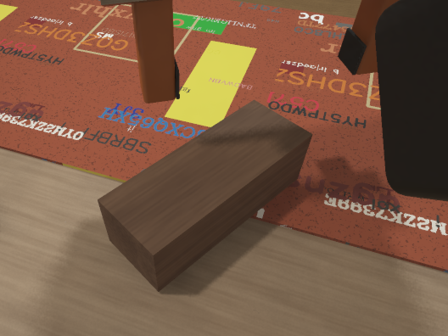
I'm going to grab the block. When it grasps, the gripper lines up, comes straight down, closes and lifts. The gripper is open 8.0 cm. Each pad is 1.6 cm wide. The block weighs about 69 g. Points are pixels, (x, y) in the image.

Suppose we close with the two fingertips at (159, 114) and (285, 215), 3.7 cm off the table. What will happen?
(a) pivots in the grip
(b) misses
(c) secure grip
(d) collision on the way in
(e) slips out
b
